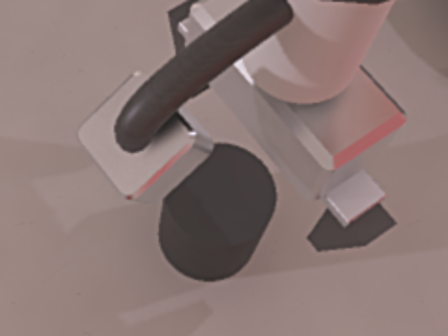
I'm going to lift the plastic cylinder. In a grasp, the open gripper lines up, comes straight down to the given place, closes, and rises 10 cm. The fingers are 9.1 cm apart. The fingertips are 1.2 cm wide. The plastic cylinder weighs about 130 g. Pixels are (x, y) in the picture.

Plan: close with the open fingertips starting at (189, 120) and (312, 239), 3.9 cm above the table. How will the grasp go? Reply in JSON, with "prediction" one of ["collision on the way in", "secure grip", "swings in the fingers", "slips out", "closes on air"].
{"prediction": "slips out"}
